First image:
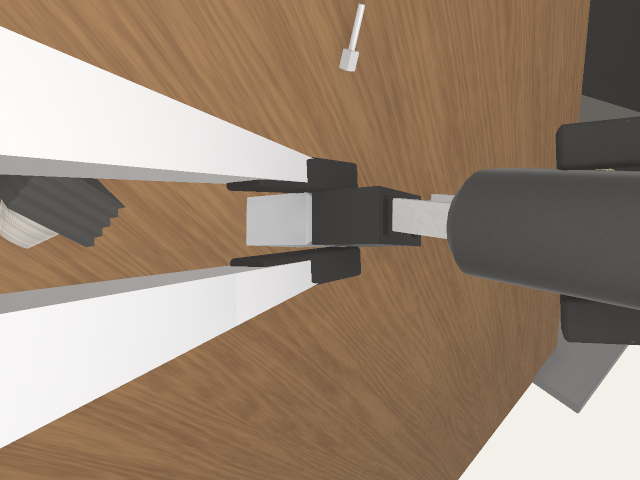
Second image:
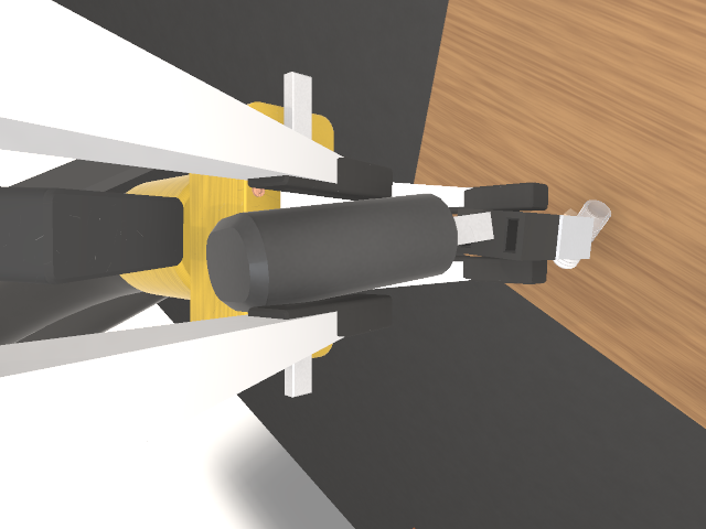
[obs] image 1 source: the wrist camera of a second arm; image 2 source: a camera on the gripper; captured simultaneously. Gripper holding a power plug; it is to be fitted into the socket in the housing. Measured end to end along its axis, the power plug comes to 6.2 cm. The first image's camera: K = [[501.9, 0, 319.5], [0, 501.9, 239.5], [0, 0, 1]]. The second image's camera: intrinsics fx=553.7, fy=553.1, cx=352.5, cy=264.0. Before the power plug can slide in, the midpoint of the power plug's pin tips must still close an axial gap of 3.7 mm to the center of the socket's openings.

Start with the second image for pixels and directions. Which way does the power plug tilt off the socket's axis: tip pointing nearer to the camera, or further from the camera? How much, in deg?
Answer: 10° nearer

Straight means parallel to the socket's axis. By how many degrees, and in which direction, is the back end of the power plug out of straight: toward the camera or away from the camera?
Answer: 10°, away from the camera

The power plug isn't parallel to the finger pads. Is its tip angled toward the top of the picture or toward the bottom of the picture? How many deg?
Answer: 8° up

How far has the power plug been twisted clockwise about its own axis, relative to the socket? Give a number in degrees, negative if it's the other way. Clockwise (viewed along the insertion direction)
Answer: -10

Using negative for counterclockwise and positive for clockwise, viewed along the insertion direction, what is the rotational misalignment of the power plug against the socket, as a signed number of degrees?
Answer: -10°

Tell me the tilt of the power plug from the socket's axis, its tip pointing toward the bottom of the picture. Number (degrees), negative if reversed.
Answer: -8

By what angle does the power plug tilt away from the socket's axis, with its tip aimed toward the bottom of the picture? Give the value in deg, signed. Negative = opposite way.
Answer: -8

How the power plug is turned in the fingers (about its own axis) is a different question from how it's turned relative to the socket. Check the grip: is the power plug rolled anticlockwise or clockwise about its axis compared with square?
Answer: anticlockwise

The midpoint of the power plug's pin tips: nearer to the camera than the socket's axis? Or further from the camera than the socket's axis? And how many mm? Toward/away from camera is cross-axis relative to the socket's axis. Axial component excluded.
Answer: 2.2 mm further

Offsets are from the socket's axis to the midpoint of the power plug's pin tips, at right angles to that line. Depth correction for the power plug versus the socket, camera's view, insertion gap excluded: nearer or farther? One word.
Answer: nearer

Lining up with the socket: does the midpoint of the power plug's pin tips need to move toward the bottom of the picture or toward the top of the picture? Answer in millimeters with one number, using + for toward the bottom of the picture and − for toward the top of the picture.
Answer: 1.2

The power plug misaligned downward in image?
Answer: No
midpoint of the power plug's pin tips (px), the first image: [413, 211]
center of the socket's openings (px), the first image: [401, 218]
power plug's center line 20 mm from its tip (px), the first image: [507, 221]
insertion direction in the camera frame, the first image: [-0.81, 0.01, 0.59]
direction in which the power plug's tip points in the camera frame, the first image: [-0.69, -0.13, 0.72]
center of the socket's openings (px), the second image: [487, 233]
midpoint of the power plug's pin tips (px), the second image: [471, 227]
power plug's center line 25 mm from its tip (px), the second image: [388, 240]
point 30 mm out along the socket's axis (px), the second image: [405, 230]
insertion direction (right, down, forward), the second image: [0.74, -0.02, 0.68]
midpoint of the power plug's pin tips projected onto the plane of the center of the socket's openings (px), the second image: [480, 228]
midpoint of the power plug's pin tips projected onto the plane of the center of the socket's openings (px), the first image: [396, 212]

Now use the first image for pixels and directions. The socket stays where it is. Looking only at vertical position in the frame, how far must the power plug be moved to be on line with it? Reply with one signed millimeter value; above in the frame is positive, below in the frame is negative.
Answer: -1.3 mm
